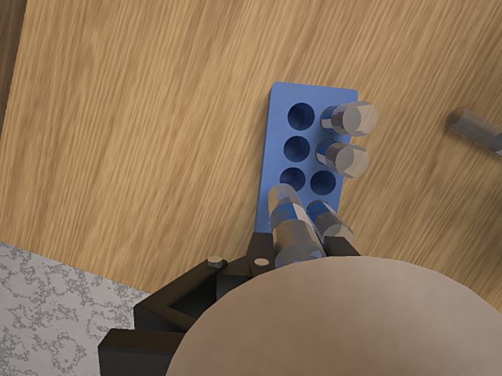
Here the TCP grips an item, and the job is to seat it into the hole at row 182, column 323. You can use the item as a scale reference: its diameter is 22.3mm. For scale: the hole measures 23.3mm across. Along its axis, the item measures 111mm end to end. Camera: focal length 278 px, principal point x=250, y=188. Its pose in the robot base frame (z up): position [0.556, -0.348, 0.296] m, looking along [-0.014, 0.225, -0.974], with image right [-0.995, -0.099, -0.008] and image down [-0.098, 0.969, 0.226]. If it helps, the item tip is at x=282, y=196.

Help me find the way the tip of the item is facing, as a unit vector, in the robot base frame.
[-0.03, 0.00, -1.00]
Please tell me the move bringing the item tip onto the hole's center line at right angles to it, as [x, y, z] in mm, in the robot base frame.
[-39.4, -7.8, 0.0]
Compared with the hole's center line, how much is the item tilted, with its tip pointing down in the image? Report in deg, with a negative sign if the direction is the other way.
-0.1
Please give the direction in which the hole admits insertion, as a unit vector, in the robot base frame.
[0.00, 0.00, -1.00]
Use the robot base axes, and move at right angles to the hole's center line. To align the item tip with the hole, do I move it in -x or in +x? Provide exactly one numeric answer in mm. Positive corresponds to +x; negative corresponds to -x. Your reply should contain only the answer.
-39.4
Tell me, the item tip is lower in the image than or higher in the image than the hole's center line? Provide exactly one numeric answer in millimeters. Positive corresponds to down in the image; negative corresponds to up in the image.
3.9
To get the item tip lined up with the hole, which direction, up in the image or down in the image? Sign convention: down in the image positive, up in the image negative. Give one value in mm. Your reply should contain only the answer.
-3.9
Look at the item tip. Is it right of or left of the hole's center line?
Left
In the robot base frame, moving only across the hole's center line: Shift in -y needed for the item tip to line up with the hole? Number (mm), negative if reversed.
7.8
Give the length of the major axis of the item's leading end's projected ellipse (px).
26
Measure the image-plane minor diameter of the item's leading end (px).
24
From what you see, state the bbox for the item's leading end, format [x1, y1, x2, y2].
[269, 184, 295, 208]
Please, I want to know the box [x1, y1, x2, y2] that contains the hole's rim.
[310, 170, 336, 195]
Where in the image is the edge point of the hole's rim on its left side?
x=310, y=182
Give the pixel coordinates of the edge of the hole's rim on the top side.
x=323, y=170
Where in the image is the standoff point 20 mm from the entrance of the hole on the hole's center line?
x=329, y=188
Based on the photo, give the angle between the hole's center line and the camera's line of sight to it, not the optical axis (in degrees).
18.4
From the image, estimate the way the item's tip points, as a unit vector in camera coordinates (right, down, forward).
[0.04, -0.23, 0.97]
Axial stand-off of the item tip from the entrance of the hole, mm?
Hard to tell from this far: probably 23 to 50 mm. A closer look would settle it.
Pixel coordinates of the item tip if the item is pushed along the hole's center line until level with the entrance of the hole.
x=278, y=187
